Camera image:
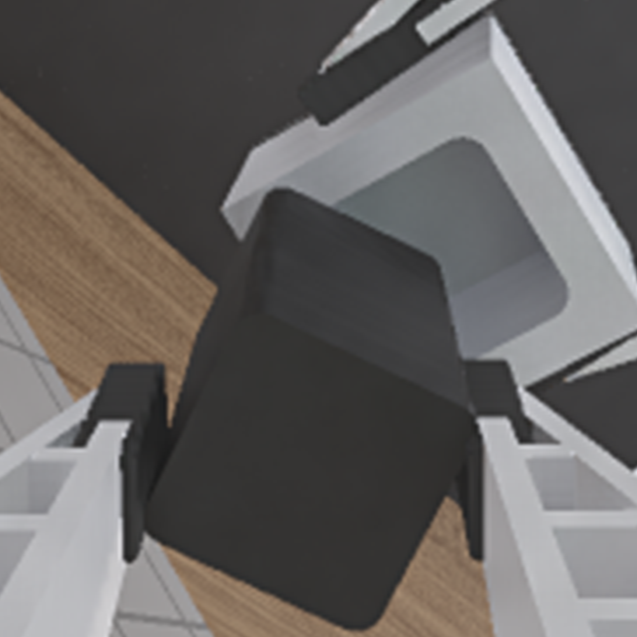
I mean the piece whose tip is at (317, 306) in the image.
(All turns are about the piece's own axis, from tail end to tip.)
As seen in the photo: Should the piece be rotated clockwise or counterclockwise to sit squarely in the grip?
Counterclockwise
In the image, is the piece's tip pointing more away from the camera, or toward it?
Away
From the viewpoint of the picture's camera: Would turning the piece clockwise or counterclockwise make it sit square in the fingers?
Counterclockwise
